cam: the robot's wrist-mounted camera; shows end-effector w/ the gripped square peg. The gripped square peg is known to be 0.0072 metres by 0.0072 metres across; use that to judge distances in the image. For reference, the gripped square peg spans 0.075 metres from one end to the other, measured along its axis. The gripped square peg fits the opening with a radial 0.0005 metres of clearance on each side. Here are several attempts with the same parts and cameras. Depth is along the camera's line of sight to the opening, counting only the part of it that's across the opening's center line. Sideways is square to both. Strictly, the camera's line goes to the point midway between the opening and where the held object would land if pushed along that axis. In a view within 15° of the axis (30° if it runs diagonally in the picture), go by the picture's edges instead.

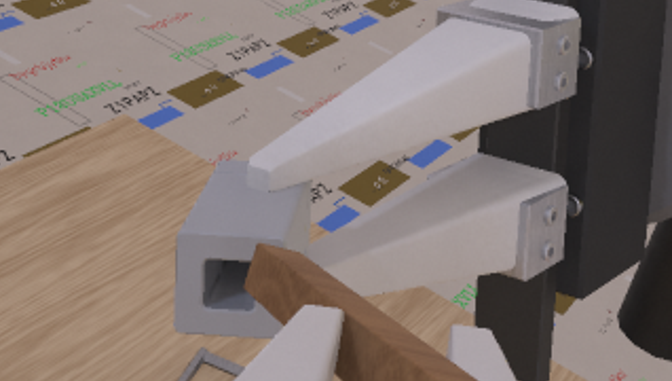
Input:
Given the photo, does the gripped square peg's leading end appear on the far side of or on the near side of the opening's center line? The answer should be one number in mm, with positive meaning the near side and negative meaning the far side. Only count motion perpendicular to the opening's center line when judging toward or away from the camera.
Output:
9.0
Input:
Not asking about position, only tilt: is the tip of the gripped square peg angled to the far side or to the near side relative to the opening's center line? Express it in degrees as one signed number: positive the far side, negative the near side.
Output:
18.8
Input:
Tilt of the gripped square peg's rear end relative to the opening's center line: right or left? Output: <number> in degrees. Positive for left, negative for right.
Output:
-17.3
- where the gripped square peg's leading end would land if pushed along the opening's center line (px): (281, 248)

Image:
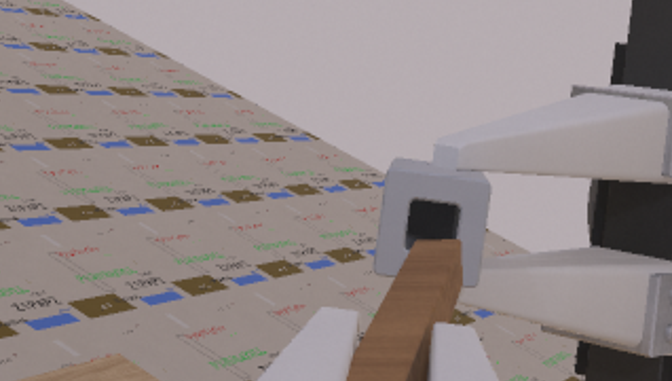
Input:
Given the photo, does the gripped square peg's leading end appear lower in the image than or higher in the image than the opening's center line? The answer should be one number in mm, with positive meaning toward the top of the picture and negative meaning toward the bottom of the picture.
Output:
-4.2
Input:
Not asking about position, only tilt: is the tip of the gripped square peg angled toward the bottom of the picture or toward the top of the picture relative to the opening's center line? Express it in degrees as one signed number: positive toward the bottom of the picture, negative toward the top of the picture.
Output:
-6.3
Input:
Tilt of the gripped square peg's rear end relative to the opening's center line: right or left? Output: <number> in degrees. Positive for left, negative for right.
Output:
6.3
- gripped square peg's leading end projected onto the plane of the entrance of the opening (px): (438, 254)

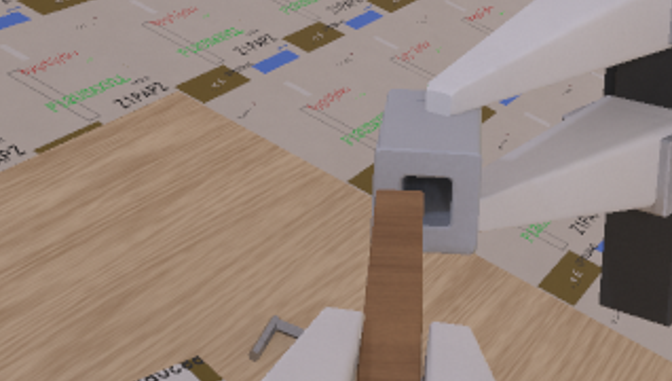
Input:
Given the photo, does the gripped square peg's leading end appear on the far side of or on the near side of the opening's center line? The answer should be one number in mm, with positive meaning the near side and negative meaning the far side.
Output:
1.6
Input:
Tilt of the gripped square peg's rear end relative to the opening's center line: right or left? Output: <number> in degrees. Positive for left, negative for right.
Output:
-1.8
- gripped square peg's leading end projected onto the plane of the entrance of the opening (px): (402, 189)

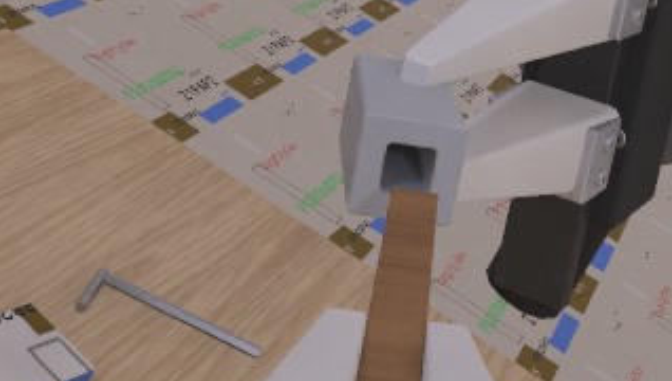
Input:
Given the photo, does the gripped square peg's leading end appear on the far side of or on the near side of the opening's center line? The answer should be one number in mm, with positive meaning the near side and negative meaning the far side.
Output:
-2.3
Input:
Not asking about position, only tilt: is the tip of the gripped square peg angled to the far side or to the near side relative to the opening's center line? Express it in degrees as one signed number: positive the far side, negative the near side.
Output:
3.1
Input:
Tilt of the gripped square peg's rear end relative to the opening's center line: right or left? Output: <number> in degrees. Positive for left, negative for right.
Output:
7.4
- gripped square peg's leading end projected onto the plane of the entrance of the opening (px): (405, 185)

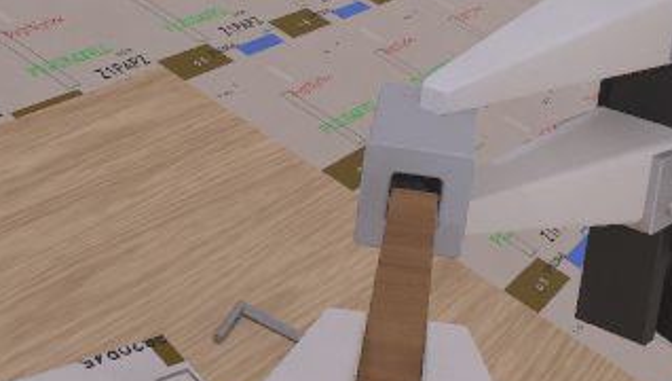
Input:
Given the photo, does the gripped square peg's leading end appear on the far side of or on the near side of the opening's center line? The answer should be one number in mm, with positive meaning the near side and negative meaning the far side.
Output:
0.0
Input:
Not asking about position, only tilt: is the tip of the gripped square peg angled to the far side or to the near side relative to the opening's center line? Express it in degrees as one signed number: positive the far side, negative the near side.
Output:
0.0
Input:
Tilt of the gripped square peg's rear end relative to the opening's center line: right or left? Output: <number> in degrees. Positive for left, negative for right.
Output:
0.0
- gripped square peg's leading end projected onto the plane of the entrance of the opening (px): (413, 201)

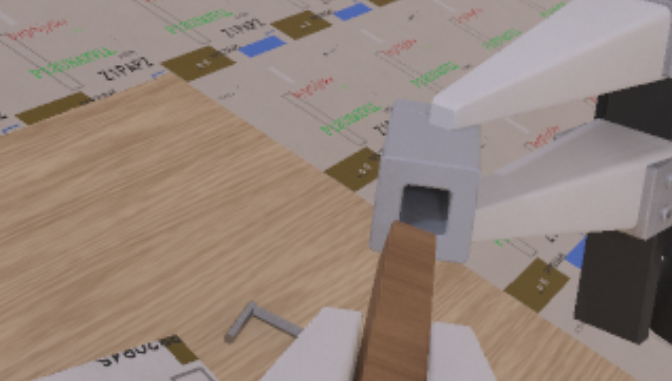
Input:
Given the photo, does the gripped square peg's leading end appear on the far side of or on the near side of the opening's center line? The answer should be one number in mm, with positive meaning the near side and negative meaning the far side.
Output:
2.3
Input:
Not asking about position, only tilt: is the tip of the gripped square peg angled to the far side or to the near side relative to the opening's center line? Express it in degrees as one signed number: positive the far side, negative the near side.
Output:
7.1
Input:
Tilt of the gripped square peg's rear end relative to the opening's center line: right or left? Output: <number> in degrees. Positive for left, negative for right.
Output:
0.0
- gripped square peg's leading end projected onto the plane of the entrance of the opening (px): (414, 196)

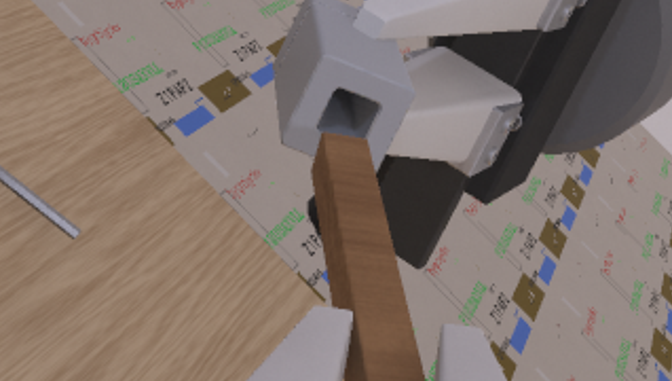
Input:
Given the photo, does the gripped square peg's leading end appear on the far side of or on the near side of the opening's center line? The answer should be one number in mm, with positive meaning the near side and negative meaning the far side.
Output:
2.3
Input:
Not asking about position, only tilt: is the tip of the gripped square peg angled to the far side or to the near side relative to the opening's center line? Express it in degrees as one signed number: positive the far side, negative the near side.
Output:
-5.6
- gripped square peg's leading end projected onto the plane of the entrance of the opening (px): (329, 109)

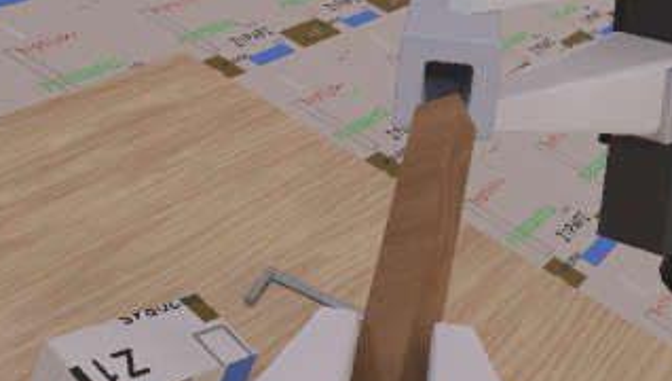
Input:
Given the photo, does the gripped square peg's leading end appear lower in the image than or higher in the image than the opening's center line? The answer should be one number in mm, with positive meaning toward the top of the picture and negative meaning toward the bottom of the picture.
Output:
2.5
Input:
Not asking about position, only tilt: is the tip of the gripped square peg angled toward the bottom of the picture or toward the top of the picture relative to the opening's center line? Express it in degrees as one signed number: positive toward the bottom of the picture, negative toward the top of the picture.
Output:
-20.6
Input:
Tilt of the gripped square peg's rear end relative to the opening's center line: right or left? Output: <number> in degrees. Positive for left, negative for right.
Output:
6.1
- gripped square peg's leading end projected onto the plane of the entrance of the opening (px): (450, 72)
